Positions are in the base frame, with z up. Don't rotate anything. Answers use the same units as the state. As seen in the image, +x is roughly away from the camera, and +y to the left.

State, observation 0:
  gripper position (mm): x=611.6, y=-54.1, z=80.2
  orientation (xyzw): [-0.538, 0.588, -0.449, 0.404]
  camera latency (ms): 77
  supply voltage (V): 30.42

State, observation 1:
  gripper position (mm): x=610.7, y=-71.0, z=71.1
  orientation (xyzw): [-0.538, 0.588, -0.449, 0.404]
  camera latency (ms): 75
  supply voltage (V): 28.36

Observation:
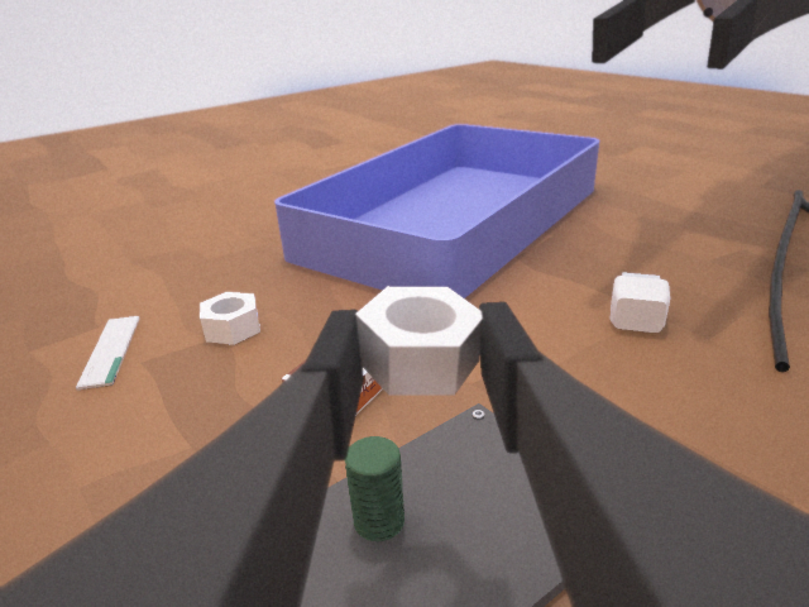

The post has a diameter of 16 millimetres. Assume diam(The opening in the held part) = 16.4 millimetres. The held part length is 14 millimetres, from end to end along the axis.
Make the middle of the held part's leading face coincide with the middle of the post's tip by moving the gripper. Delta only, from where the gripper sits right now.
x=6.8, y=13.4, z=-34.3
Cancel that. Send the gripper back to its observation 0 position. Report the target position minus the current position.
x=0.9, y=16.9, z=9.1
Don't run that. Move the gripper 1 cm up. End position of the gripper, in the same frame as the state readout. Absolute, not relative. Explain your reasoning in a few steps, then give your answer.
Now at x=610.7, y=-71.0, z=71.1
Move by x=0.0, y=0.0, z=10.0
x: 610.7 + 0.0 = 610.7
y: -71.0 + 0.0 = -71.0
z: 71.1 + 10.0 = 81.1
Answer: x=610.7, y=-71.0, z=81.1
